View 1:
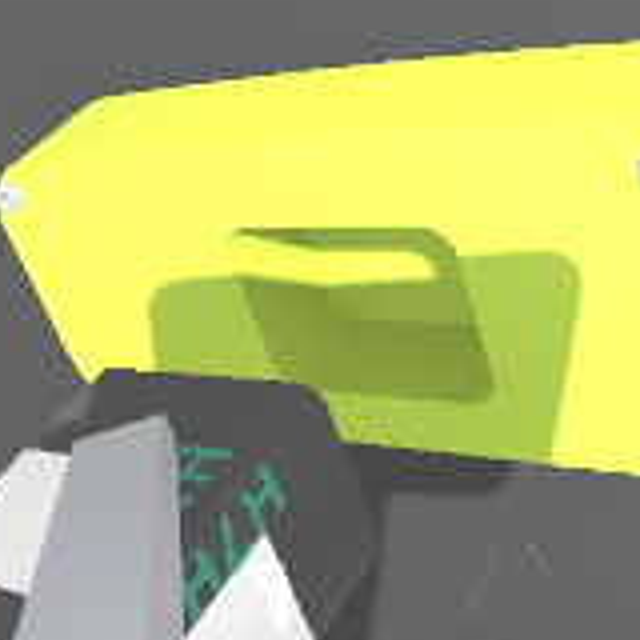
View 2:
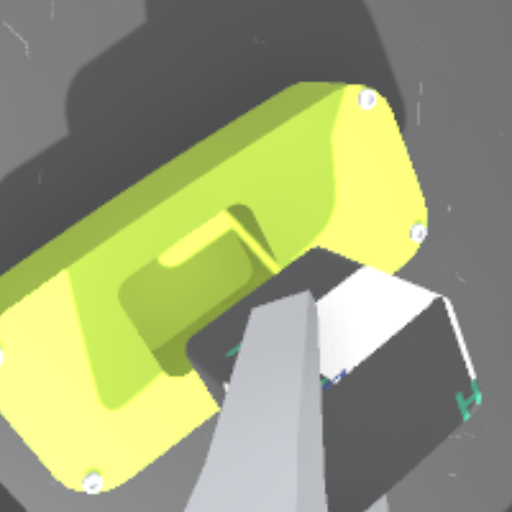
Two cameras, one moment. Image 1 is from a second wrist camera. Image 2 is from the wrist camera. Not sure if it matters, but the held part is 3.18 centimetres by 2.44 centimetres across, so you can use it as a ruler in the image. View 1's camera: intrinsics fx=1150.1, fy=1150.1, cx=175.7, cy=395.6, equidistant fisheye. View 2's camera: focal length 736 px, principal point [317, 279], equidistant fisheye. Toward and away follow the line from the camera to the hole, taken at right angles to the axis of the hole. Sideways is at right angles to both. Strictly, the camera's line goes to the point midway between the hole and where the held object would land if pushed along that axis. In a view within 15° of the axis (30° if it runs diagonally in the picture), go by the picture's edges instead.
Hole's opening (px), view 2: [207, 292]
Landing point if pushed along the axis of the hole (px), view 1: [354, 307]
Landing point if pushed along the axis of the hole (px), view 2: [210, 296]
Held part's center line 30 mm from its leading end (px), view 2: [382, 407]
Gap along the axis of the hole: 29.6 mm
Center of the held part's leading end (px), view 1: [236, 458]
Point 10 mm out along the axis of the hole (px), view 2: [228, 305]
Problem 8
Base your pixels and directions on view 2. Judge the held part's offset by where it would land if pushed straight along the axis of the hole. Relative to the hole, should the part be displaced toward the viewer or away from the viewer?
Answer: Toward the viewer
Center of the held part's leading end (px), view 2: [280, 342]
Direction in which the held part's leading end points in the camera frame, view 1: [0.55, -0.62, 0.56]
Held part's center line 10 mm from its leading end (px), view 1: [188, 518]
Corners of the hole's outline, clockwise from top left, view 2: [110, 289], [244, 196], [293, 294], [173, 385]
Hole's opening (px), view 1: [357, 315]
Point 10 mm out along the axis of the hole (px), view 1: [321, 362]
